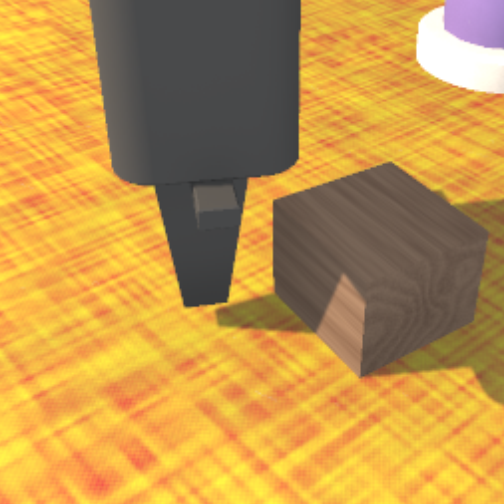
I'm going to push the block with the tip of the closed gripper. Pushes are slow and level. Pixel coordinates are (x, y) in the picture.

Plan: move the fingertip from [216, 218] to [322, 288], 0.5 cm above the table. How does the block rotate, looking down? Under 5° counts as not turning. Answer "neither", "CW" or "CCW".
CCW
